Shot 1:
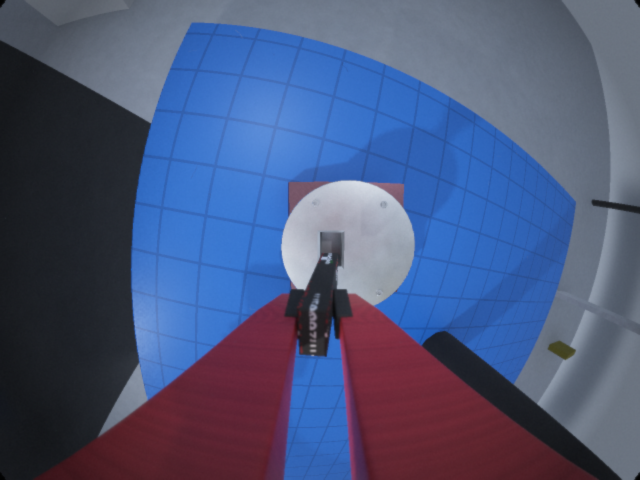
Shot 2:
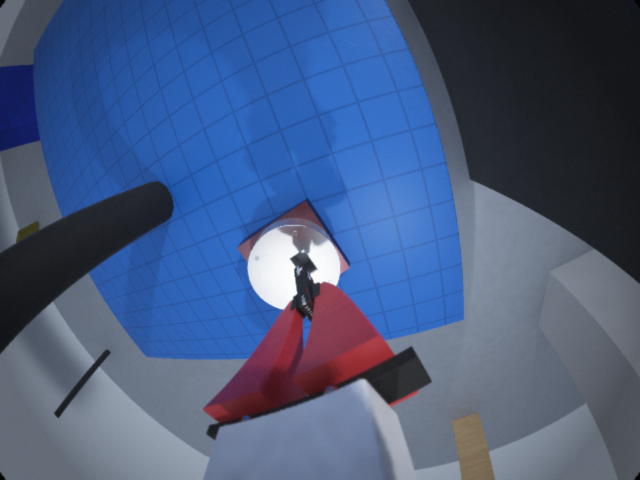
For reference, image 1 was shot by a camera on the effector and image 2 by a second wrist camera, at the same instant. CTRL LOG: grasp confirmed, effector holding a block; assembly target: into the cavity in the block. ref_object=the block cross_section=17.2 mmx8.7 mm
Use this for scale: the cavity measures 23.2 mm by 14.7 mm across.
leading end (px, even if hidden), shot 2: x=303, y=273
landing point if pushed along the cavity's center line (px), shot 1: x=330, y=254
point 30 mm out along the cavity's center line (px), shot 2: x=305, y=277
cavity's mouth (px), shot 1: x=330, y=250

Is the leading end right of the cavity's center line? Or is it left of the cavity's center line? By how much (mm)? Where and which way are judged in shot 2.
left, 1.4 mm

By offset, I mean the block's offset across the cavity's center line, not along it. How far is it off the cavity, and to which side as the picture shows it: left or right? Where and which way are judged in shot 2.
1.4 mm to the left
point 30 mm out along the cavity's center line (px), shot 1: x=330, y=263
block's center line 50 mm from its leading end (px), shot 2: x=309, y=301
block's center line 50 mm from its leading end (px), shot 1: x=318, y=309
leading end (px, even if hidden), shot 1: x=329, y=267
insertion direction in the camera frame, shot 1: [0.06, -0.19, 0.98]
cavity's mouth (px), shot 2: x=304, y=264
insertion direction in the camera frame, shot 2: [-0.10, -0.27, 0.96]
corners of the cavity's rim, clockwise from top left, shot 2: x=290, y=258, x=303, y=250, x=317, y=269, x=304, y=277

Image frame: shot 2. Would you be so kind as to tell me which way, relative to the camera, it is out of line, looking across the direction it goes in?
Toward the camera

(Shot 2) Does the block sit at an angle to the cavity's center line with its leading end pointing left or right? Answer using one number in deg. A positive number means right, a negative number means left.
-3

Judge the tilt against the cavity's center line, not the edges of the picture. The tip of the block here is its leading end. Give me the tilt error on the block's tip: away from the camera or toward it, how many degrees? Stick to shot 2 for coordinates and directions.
Away from the camera, 2°

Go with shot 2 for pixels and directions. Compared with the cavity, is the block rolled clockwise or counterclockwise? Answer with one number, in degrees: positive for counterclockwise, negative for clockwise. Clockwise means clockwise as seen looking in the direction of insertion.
0
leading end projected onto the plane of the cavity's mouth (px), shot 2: x=302, y=261
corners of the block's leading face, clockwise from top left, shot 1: x=323, y=253, x=336, y=254, x=336, y=281, x=323, y=281
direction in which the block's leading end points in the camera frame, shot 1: [0.12, -0.19, 0.97]
